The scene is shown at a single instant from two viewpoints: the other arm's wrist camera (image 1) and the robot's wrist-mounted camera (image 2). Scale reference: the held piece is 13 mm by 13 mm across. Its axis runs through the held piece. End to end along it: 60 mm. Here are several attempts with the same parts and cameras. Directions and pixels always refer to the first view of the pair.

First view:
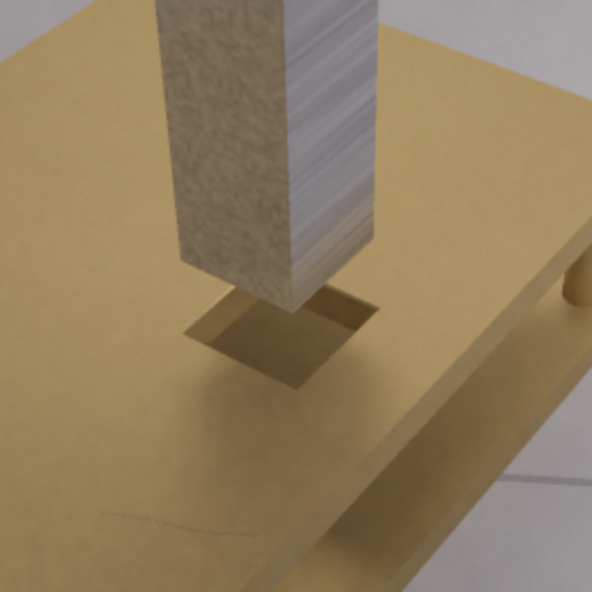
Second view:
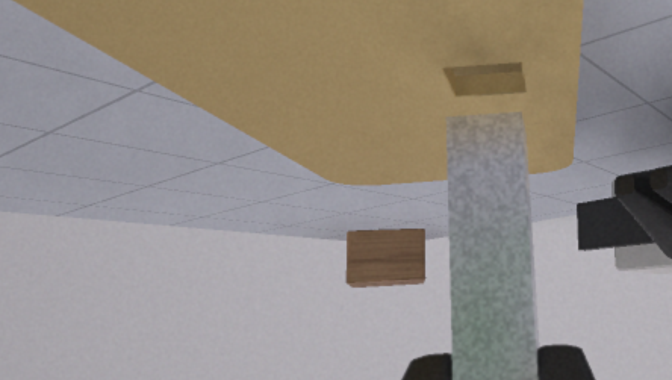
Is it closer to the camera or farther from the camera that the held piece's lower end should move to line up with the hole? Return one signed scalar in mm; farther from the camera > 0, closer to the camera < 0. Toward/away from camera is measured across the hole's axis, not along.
0.0

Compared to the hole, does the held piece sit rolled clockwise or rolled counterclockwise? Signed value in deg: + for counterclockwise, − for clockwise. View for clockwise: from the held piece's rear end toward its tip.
0

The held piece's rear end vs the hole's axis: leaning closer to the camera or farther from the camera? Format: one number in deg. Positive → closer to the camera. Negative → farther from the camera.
0

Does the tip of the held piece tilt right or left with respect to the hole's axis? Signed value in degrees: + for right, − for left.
0

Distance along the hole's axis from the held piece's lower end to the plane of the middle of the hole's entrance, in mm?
8.9 mm

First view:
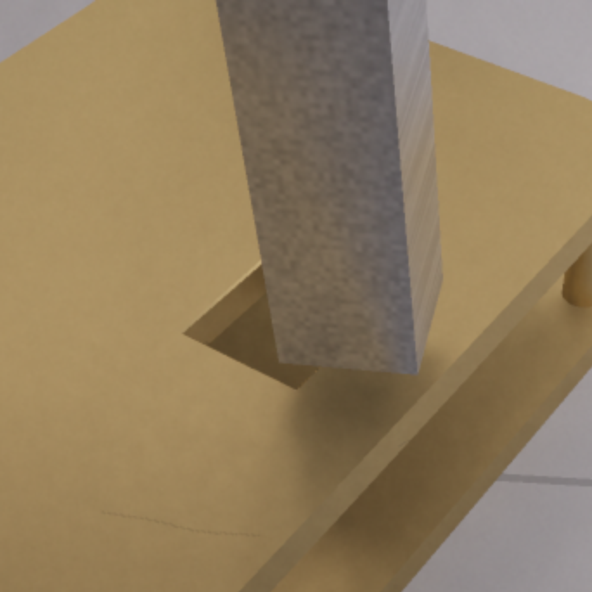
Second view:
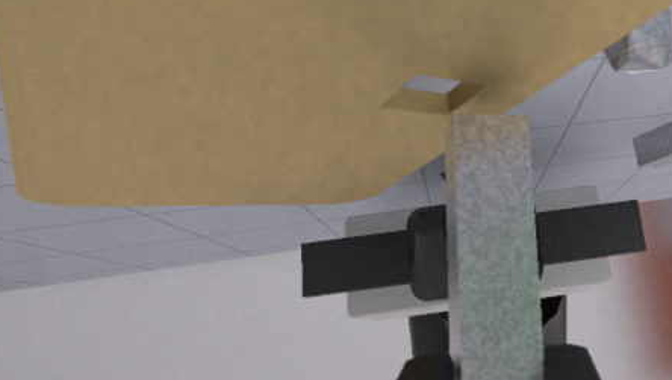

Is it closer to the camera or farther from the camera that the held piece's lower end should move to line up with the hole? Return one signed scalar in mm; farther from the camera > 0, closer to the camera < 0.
+5.5

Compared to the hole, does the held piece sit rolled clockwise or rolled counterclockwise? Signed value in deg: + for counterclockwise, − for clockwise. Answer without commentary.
+22

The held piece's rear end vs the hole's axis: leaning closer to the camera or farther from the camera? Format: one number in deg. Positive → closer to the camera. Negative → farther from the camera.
0

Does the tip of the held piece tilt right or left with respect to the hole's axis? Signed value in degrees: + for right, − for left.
+6

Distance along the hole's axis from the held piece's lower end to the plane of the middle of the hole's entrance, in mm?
4.7 mm
